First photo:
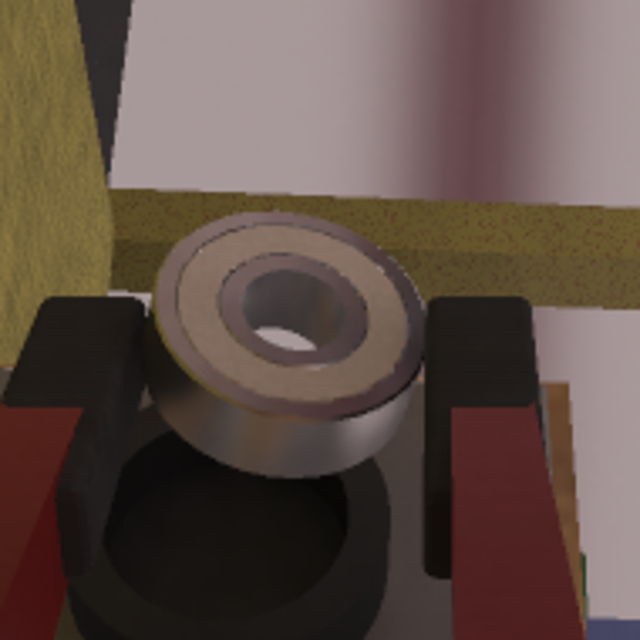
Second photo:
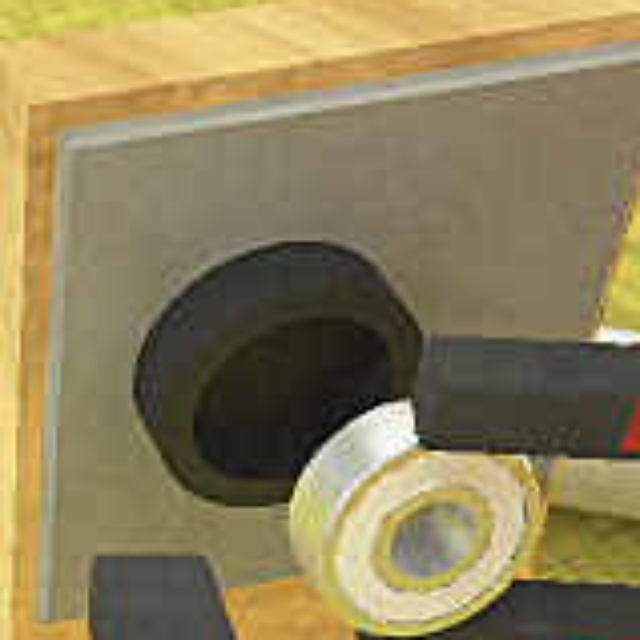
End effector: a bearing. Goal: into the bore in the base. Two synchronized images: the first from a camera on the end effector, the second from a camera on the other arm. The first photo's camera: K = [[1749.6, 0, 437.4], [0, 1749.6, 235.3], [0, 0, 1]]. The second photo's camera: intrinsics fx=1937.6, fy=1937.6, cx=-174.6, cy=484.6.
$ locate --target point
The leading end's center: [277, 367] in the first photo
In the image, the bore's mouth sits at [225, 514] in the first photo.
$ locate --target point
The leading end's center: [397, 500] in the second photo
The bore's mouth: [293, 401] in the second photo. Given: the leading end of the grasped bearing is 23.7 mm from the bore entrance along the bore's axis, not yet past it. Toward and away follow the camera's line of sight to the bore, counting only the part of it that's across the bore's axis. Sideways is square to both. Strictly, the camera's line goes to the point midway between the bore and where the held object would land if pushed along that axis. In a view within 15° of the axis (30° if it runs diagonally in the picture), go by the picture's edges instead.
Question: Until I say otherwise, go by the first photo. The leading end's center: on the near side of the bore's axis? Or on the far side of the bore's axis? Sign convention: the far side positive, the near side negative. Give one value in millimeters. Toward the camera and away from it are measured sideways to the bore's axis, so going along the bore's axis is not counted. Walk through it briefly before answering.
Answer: The first photo: leading end at [277, 367], bore at [225, 514]
The second photo: leading end at [397, 500], bore at [293, 401]
Let g be the gap along the axis, d the offset away from the first photo's camera, and s the offset to the right in the first photo
s ≈ 5.3 mm
In the first photo it looks 12.6 mm out along the axis: 0.59 g + 0.81 d - 0.02 s = 12.6
In the second photo it looks 14.5 mm out along the axis: 0.73 g - 0.28 d - 0.62 s = 14.5
Solving: g = 23.7 mm, d = -1.6 mm
Final answer: -1.6
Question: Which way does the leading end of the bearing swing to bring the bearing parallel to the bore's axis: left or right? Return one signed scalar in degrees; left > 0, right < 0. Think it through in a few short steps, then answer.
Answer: Leading end at [277, 367]
10 mm back along its center line: [298, 292]
If it were straight, that would be at [275, 290]
The difference has a component of 23.1 px right
At about 11.8 px/mm, that's 23.1 / 11.8 = 2.0 mm
Its rear end leans asin(2.0 / 10) = 12° that way, so its leading end points left
Final answer: -12
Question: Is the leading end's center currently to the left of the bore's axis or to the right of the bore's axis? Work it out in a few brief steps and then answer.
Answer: Leading end at [277, 367], bore at [225, 514]
Gap along the axis ≈ 23.7 mm
Pushed straight in, it lands at [280, 524]
Its miss has a component of 53.9 px right
Scale that way ≈ 10.19 px/mm
Offset = 53.9 / 10.19 = 5.3 mm
Final answer: Right
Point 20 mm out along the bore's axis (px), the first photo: [218, 383]
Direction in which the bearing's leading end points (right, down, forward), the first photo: [-0.25, 0.69, 0.68]
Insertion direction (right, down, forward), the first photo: [-0.05, 0.70, 0.71]
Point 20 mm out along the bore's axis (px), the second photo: [366, 516]
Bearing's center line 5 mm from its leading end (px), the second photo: [419, 525]
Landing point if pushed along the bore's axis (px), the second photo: [307, 363]
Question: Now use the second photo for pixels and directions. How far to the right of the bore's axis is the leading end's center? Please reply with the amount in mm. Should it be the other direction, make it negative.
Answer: 3.6
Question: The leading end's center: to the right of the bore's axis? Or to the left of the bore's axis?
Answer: Right
